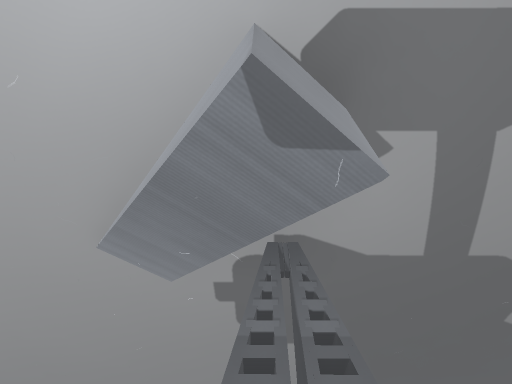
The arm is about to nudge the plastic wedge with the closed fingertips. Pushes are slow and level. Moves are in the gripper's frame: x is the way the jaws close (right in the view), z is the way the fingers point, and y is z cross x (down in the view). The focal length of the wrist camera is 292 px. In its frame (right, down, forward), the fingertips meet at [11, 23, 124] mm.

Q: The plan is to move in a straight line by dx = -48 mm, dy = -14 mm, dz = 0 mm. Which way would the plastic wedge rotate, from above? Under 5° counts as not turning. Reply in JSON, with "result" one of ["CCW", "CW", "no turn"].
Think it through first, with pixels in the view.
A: The push goes from [282, 246] to [162, 220].
In the view, it goes mostly left.
The center of mass is at [222, 179]. Projected to the push's height, it's at [223, 170].
The push's line passes below the center of mass.
Pushing left, below the center of mass, turns it clockwise.
Answer: {"result": "CW"}
